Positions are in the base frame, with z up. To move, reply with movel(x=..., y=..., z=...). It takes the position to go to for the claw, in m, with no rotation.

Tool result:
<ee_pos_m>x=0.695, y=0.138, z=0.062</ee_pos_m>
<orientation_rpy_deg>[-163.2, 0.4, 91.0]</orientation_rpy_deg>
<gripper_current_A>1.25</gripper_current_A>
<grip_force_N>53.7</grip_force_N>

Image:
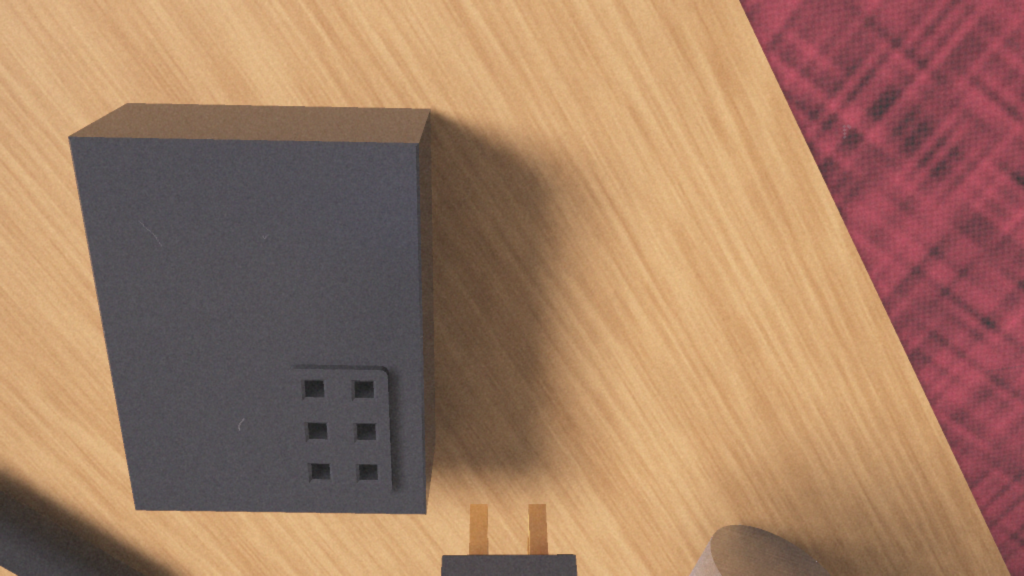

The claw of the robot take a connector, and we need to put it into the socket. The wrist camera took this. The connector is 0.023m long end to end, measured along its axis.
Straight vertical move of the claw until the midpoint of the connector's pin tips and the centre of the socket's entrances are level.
movel(x=0.695, y=0.138, z=0.040)
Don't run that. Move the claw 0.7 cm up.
movel(x=0.695, y=0.138, z=0.069)
